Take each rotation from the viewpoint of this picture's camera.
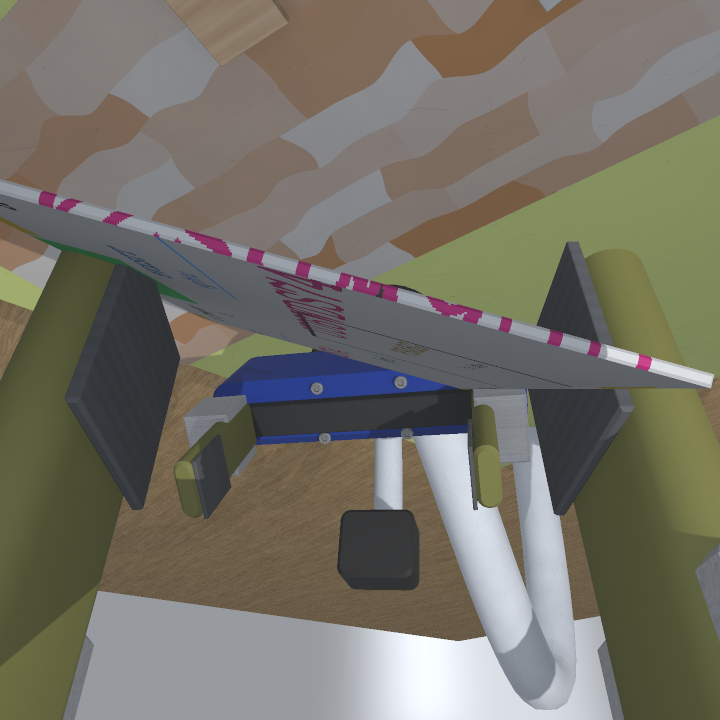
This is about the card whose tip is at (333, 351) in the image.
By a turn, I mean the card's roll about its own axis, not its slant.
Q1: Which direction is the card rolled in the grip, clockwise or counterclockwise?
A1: Clockwise
